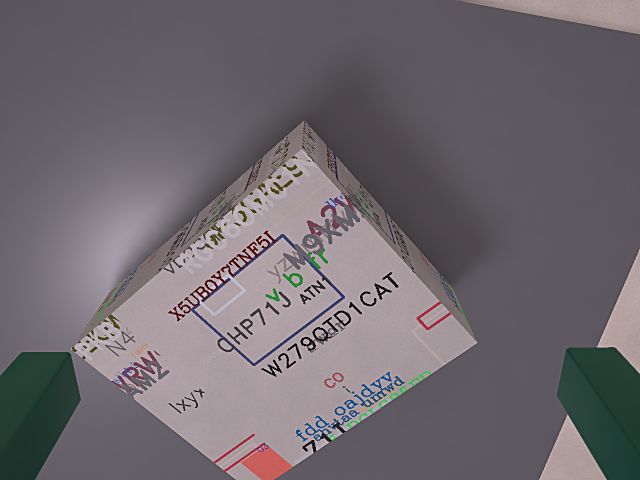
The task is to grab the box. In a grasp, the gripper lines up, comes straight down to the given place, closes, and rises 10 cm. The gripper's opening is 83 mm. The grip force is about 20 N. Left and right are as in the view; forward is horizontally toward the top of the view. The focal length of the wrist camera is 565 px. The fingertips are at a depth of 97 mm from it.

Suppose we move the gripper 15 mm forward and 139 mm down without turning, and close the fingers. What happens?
A finger catches its edge, and pushes it aside.

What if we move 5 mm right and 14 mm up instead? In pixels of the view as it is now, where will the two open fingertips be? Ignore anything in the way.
(73, 437) and (632, 432)

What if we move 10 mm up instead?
(49, 420) and (587, 415)

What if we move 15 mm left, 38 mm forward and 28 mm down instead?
(19, 118) and (459, 115)

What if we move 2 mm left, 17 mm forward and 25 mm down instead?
(100, 230) and (518, 226)
